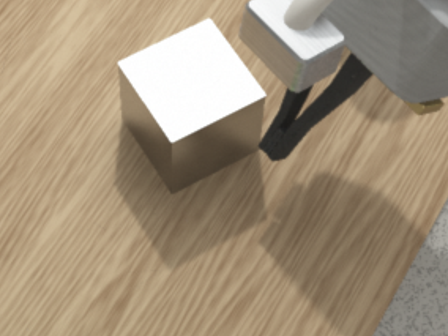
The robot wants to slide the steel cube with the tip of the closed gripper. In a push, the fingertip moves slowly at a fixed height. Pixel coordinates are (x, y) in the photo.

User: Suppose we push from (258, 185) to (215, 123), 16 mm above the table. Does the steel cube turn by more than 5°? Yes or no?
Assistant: Yes
